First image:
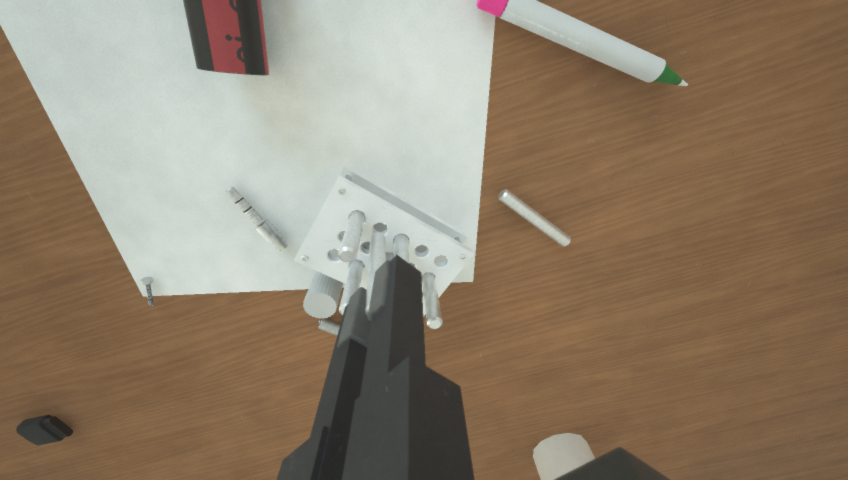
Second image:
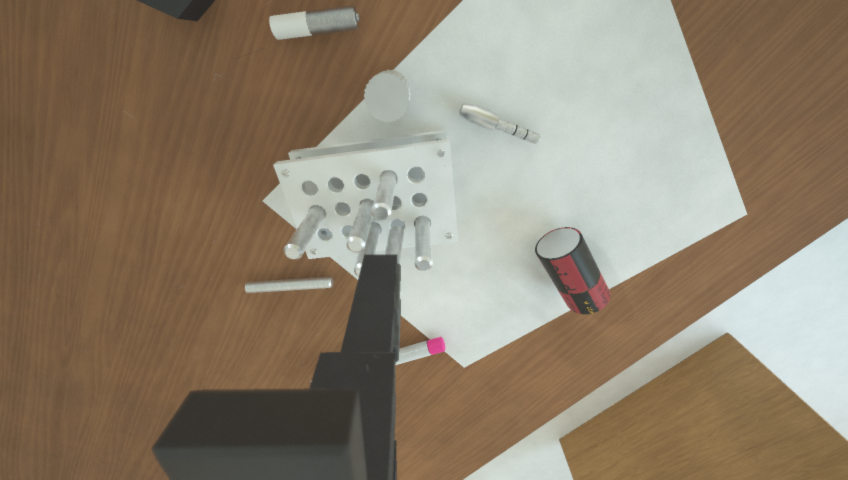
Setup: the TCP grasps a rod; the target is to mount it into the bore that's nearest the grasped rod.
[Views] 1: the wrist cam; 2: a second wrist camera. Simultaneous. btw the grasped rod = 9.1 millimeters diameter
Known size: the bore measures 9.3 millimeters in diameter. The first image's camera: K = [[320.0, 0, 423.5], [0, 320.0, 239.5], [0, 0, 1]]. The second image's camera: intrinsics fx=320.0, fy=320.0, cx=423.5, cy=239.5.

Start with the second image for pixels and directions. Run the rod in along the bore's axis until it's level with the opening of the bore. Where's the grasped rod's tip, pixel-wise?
x=397, y=224
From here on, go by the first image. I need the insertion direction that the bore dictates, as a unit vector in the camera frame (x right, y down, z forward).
[-0.07, -0.47, 0.88]
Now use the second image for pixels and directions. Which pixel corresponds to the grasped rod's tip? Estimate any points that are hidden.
x=396, y=231
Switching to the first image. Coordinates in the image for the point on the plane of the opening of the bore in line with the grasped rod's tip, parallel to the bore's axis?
x=378, y=231
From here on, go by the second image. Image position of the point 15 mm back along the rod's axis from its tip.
x=394, y=245
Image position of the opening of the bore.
x=397, y=226
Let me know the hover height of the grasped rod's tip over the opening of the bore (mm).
9.2
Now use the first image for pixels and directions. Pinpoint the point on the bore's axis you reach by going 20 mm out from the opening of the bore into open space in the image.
x=378, y=245
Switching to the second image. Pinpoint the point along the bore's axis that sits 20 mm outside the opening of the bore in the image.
x=395, y=242
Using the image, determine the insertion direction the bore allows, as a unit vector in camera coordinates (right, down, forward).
[-0.02, -0.51, 0.86]
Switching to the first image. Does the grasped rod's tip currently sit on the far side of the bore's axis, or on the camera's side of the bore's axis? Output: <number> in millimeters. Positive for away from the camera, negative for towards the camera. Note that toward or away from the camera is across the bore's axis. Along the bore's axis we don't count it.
1.2
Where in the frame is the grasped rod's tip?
x=377, y=238
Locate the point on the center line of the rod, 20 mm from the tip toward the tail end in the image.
x=377, y=254
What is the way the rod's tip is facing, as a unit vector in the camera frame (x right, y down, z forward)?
[-0.12, -0.46, 0.88]
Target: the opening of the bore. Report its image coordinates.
x=379, y=229
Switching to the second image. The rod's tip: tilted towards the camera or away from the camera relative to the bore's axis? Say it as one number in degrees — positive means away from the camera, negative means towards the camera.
-3
